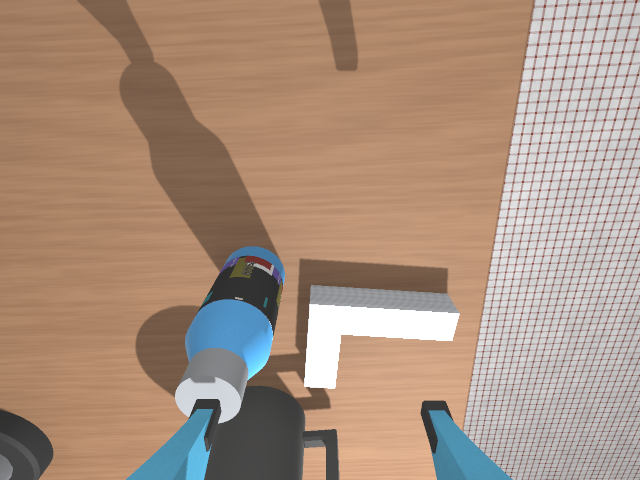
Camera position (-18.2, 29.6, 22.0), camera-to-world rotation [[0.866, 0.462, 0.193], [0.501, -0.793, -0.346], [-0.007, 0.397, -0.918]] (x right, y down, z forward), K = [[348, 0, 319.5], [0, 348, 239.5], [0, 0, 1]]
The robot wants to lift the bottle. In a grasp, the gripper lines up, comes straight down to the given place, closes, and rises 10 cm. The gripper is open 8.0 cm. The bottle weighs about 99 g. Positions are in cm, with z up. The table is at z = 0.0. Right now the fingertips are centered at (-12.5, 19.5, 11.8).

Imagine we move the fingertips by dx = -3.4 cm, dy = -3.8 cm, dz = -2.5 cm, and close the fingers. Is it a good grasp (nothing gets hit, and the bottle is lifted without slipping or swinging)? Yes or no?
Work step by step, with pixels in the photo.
Open fingertips: (138, 386) and (303, 387)
Their height above the table: 9.3 cm
Way in: clear.
The fingers overlap it by 1.8 cm from their tips.
Width at the pads: 2.4 cm
Once gripped, the pads press on it about 15° from head-on.
Weight: about 99 g
Center of mass: (240, 313), 1.1 cm horizontally from the middle of where it's gripped
The pads can hold that.
Answer: Yes
